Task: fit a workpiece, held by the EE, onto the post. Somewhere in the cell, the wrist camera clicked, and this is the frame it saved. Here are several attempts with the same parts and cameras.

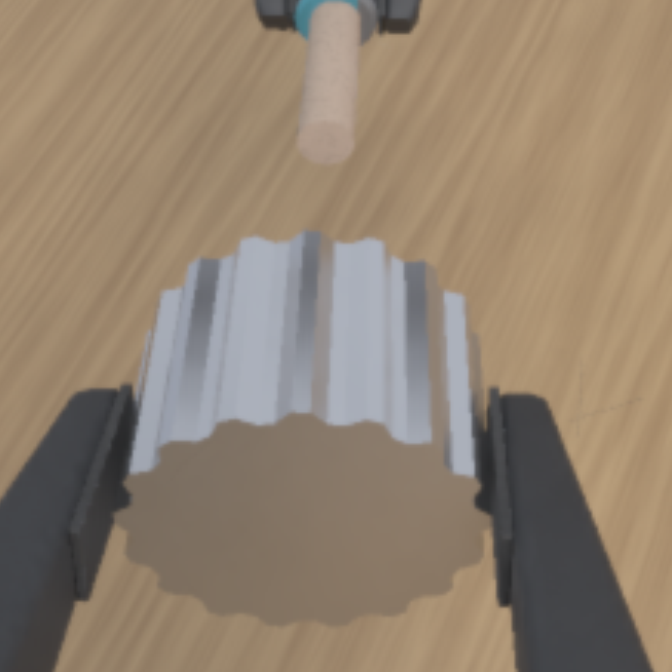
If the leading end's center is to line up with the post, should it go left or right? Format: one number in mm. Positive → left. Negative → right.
0.6

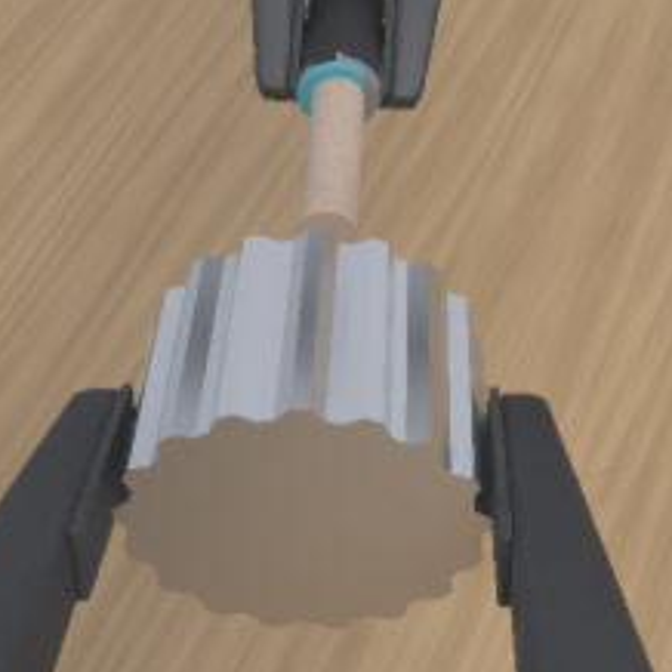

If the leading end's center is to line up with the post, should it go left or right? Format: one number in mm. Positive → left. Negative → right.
0.1

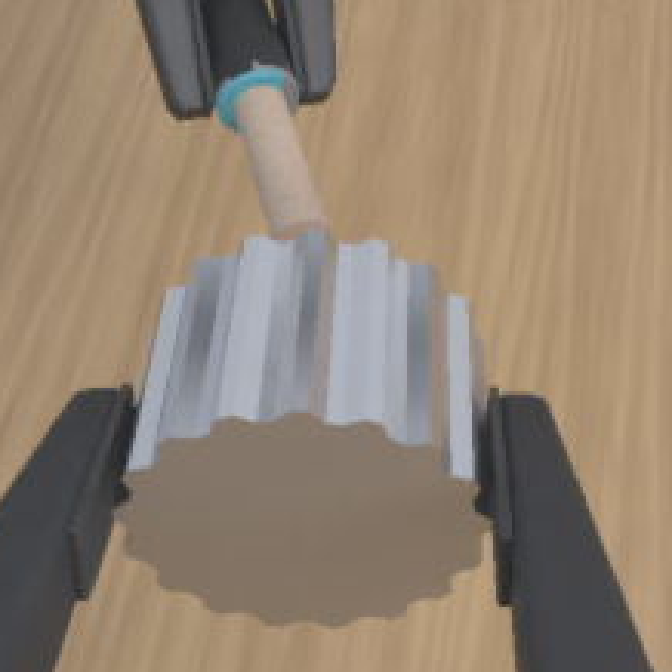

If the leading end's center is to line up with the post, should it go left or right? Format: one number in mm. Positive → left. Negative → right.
-1.8

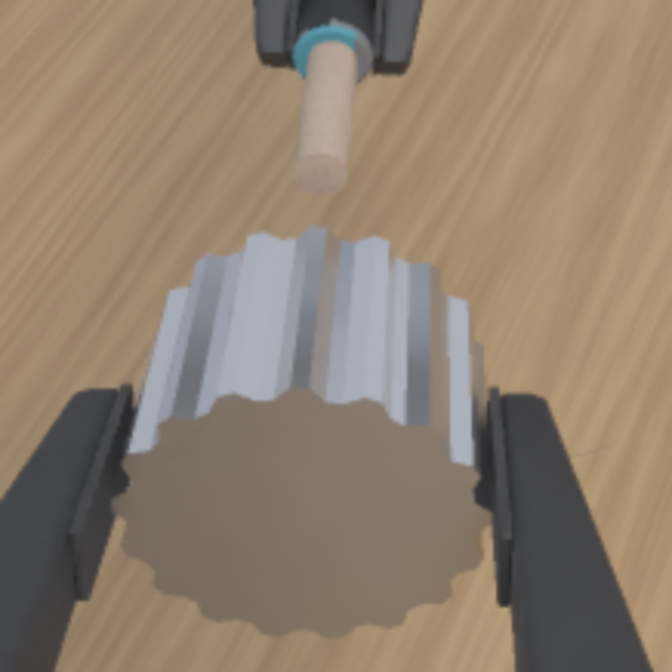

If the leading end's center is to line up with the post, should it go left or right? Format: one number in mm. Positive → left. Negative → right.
1.8

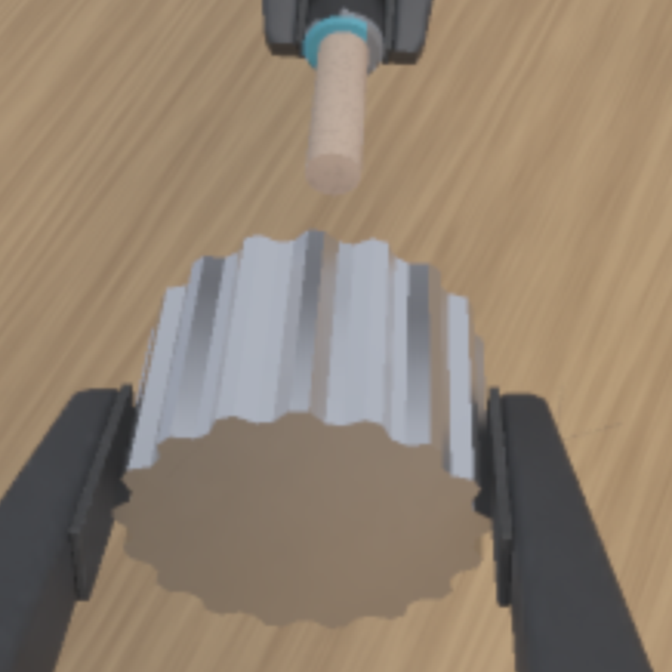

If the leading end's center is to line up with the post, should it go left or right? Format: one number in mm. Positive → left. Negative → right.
0.0

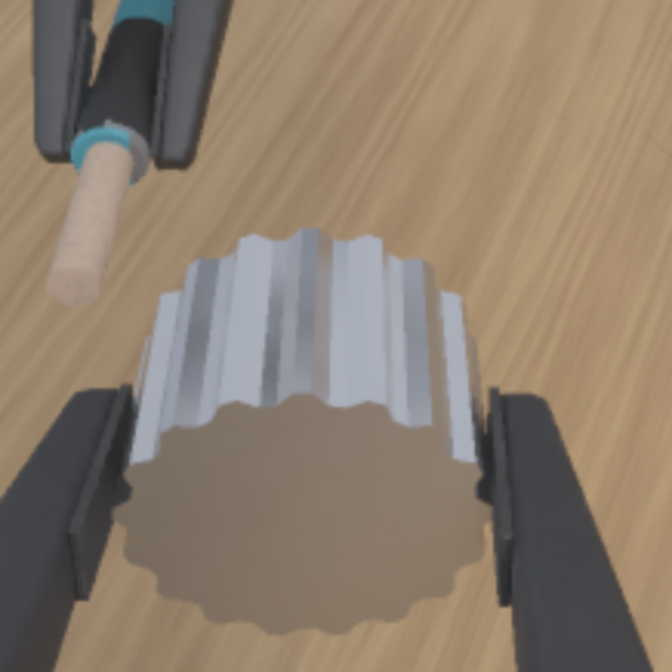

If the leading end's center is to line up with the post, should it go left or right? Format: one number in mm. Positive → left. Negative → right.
26.5
